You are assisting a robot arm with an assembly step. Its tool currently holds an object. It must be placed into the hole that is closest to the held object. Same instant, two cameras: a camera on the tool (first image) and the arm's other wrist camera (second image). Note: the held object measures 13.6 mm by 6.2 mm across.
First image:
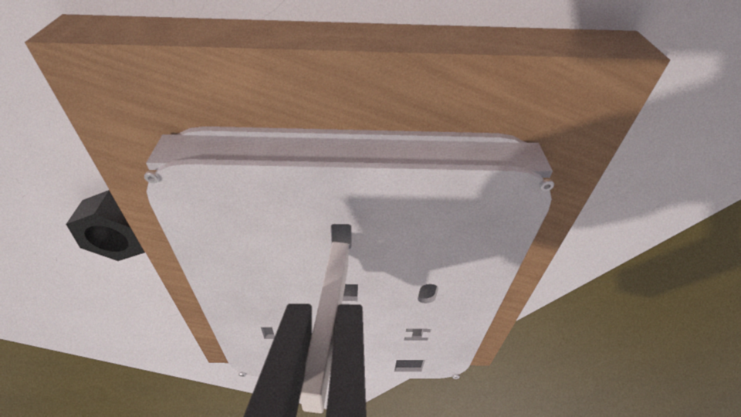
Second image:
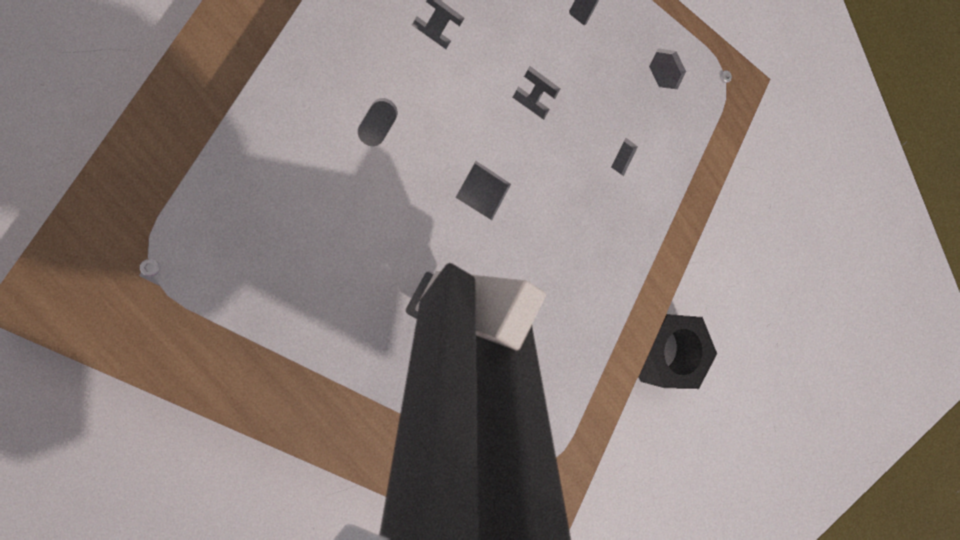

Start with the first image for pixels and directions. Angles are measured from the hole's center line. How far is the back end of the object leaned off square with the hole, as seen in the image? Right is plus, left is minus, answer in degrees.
-6°
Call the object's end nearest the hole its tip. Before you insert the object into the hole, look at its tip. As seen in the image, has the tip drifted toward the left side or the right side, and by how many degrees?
The right side, 6 degrees
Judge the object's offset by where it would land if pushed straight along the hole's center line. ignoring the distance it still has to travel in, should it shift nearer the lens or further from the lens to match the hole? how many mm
nearer the lens, 0.9 mm
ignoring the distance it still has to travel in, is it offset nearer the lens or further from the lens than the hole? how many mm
further from the lens, 0.9 mm
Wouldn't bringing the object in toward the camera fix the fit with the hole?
Yes
